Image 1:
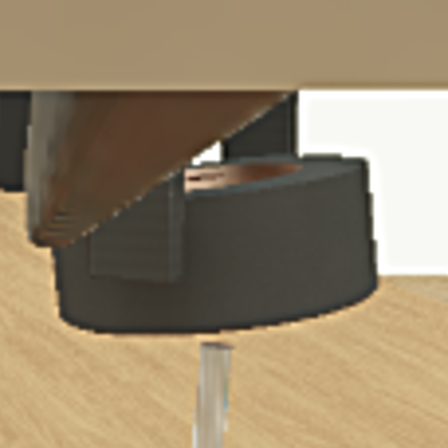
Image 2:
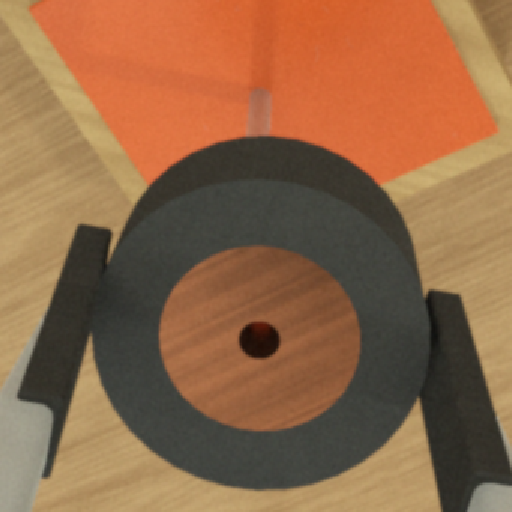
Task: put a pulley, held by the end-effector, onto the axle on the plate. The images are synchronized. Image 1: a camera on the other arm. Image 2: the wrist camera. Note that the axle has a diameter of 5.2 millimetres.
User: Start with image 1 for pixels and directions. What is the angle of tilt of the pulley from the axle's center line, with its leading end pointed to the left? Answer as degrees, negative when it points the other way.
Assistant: -11
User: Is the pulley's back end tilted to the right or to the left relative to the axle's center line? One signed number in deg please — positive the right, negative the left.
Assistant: -11
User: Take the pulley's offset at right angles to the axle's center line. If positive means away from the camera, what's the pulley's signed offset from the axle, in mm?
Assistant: +3 mm
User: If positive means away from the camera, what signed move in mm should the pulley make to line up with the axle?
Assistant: -3 mm
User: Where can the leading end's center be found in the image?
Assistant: [216, 301]
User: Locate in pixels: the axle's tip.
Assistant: [217, 345]
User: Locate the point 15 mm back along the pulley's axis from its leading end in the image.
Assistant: [207, 212]
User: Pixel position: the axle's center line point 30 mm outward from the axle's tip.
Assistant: [234, 164]
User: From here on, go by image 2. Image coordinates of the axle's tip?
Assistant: [249, 259]
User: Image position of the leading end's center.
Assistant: [266, 277]
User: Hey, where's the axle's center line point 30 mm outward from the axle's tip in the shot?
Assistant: [242, 378]
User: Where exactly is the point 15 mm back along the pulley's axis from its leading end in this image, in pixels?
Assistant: [261, 321]
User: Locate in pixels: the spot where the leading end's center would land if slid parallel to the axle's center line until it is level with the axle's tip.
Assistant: [267, 254]
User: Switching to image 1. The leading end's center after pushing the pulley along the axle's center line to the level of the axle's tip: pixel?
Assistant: [212, 340]
